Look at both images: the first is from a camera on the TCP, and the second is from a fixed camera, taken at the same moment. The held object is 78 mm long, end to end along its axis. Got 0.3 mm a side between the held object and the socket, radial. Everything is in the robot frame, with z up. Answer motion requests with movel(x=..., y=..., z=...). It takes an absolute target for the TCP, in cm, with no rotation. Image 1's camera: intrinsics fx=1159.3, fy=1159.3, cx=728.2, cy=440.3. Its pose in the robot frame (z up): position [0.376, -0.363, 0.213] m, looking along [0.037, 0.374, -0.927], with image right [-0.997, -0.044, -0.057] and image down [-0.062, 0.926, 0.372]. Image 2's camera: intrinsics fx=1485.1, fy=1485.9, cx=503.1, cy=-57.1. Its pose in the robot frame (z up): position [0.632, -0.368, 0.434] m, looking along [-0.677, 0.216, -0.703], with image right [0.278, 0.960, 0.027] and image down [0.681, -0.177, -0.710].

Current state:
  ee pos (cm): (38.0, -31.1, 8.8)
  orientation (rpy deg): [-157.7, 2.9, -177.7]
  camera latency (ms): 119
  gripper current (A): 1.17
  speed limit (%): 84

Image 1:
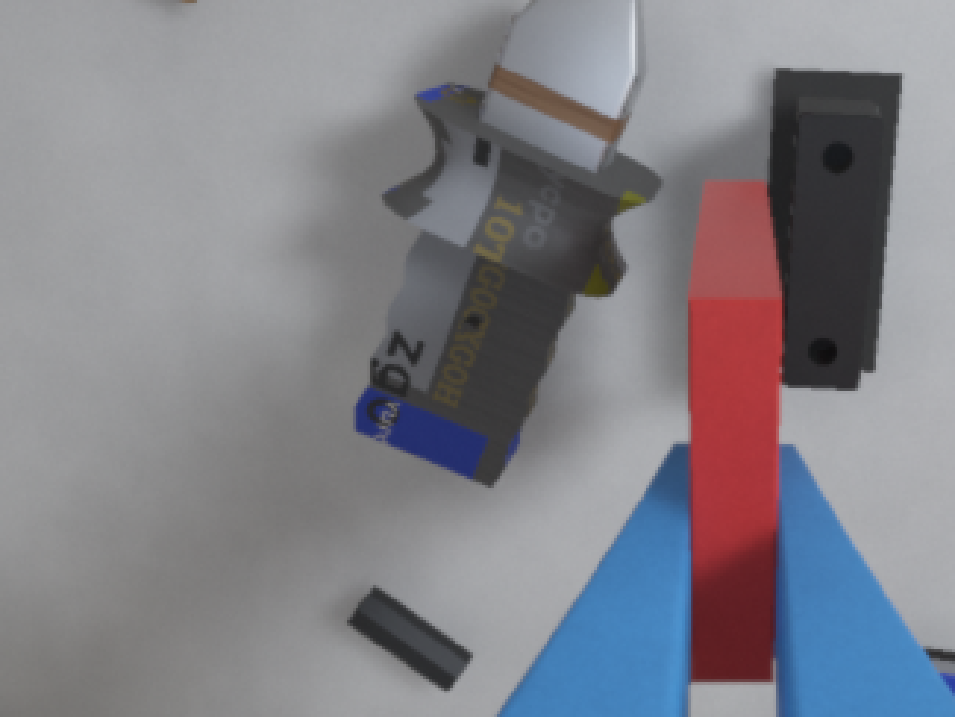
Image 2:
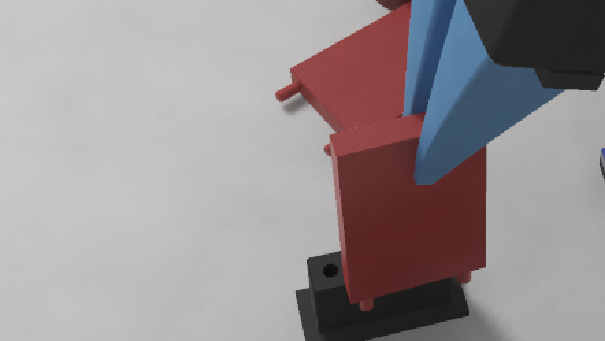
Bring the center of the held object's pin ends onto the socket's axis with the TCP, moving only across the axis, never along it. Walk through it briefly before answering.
Now at (38.0, -31.1, 8.8)
Move by (-1.5, -0.8, 0.0)
x: 38.0 - 1.5 = 36.5
y: -31.1 - 0.8 = -31.9
z: 8.8 + 0.0 = 8.8
Answer: movel(x=36.5, y=-31.9, z=8.8)
